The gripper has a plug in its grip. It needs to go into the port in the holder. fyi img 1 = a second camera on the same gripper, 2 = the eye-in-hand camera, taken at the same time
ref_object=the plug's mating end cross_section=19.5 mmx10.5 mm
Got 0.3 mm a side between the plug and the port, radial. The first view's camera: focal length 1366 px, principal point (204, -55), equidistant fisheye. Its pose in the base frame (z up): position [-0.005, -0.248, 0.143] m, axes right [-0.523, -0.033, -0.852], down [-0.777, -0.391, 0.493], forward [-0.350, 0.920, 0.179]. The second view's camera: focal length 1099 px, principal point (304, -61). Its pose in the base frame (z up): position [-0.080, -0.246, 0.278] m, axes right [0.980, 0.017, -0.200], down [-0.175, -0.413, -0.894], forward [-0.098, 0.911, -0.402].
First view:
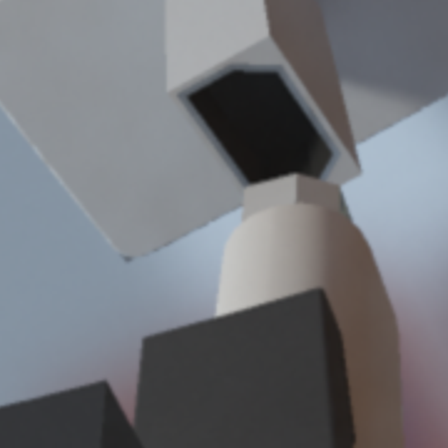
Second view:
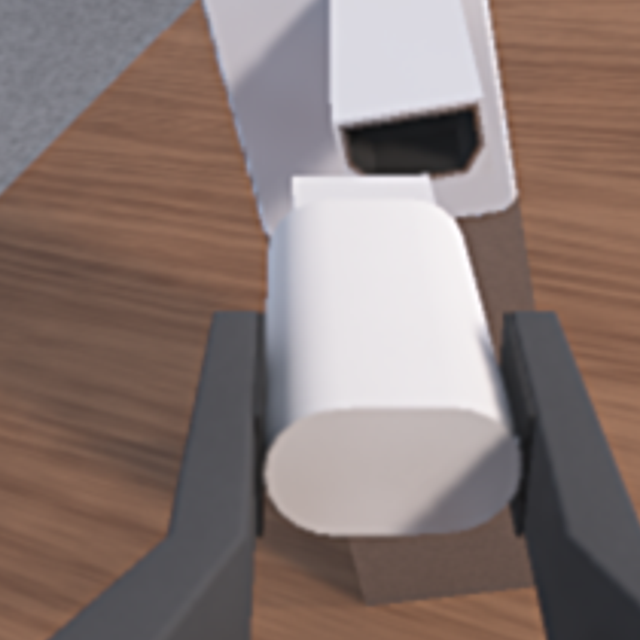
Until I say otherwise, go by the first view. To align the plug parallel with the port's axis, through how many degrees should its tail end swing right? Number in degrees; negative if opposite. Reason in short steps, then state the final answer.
Tip at (314, 240)
10 mm back along its center line: (312, 292)
If it were straight, that would be at (323, 292)
The difference has a component of 10.6 px left
At about 8.96 px/mm, that's 10.6 / 8.96 = 1.2 mm
Its tail end leans asin(1.2 / 10) = 7° that way, so its tip points right
Answer: 7
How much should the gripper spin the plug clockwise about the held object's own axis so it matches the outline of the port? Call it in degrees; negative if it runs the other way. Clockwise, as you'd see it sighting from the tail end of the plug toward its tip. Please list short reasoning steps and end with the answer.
Across its tip, its midline runs from (271, 251) to (356, 230)
Matched to the port, that would run from (275, 258) to (353, 223)
So it's rolled about 12° clockwise
Answer: -12
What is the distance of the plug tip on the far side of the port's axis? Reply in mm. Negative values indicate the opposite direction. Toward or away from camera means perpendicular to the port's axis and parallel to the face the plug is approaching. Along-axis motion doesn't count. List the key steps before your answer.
The first view: tip at (314, 240), port at (267, 134)
The second view: tip at (360, 207), port at (414, 147)
Let g be the gap along the axis, d the offset away from the first view's camera, and s the offset to the right in the first view
s ≈ 3.5 mm
In the first view it looks 13.3 mm out along the axis: 0.52 g + 0.85 d - 0.02 s = 13.3
In the second view it looks 7.6 mm out along the axis: 0.58 g - 0.26 d + 0.77 s = 7.6
Solving: g = 12.2 mm, d = 8.3 mm
Answer: 8.3
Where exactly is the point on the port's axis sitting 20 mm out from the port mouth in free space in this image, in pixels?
(280, 227)
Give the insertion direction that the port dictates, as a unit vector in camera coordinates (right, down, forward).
[-0.03, -0.39, 0.92]
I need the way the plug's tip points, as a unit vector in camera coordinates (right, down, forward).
[0.09, -0.39, 0.92]
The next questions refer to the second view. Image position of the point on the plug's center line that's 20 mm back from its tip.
(370, 292)
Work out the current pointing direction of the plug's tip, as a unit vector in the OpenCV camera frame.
[-0.02, -0.31, 0.95]
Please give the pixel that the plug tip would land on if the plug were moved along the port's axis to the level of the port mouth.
(357, 157)
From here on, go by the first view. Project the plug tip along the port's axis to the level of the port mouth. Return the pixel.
(304, 184)
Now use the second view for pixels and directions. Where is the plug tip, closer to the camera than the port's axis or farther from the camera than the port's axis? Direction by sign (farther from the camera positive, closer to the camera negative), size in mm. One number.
1.1
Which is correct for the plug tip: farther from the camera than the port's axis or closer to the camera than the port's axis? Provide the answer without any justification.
farther
